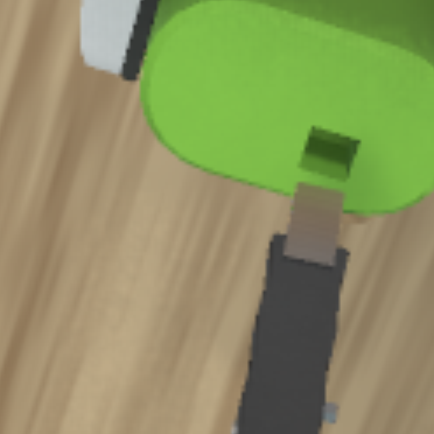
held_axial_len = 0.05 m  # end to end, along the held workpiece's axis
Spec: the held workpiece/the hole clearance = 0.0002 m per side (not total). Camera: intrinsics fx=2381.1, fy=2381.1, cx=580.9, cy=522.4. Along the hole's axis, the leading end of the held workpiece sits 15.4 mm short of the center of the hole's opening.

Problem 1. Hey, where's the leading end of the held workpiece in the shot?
[317, 201]

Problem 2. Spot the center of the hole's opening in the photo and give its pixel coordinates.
[328, 154]

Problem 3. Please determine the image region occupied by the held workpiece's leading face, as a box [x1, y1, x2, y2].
[293, 181, 341, 221]

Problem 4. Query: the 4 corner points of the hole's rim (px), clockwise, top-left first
[311, 125], [360, 140], [345, 182], [297, 168]

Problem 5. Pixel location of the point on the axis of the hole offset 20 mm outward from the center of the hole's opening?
[318, 267]

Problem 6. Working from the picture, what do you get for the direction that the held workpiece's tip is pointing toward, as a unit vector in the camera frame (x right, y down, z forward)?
[0.04, -0.75, 0.66]

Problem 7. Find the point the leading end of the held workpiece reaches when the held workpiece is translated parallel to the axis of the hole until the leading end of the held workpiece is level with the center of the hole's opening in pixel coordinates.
[325, 117]

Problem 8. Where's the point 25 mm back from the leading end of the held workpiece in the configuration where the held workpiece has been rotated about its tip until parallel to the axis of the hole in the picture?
[301, 361]

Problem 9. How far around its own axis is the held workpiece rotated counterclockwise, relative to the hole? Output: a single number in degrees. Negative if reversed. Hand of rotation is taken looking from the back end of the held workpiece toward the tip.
6

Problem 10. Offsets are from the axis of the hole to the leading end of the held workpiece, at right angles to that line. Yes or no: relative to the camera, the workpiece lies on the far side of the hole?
No

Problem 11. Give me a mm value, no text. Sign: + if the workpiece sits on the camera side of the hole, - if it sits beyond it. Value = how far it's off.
4

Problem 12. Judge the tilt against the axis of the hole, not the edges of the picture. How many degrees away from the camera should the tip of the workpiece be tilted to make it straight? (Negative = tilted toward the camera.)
12°

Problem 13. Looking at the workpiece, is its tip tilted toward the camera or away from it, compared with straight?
toward

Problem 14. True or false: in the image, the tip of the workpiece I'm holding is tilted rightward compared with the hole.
True

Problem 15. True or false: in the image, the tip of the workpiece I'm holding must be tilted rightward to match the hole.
False

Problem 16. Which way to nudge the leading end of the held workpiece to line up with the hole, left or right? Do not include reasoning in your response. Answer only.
right

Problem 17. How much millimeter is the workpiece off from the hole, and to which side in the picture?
1 mm to the left

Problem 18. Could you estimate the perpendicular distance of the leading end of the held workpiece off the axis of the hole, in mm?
4 mm
